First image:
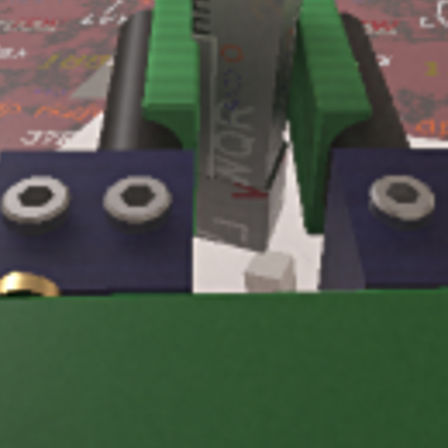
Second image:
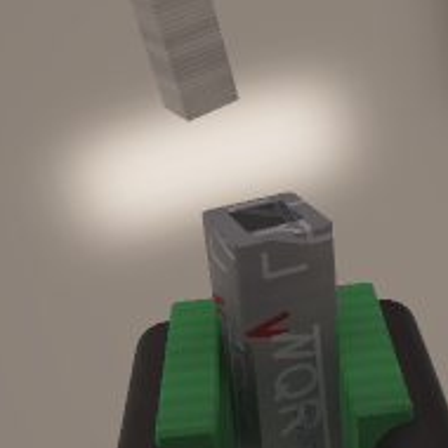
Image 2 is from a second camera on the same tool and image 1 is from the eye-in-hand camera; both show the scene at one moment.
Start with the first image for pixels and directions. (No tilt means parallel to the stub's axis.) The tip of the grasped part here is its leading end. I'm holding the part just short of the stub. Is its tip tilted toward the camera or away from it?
Away from the camera.
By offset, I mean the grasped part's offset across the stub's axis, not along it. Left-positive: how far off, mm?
3.5 mm
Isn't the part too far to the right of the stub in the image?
No
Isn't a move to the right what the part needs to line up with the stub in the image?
Yes
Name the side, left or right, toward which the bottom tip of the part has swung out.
left
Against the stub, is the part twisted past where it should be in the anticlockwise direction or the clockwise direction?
anticlockwise
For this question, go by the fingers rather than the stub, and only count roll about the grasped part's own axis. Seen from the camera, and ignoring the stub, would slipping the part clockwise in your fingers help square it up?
No
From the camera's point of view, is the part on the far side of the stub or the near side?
The near side
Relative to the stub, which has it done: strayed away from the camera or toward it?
toward
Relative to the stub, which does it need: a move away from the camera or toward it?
away
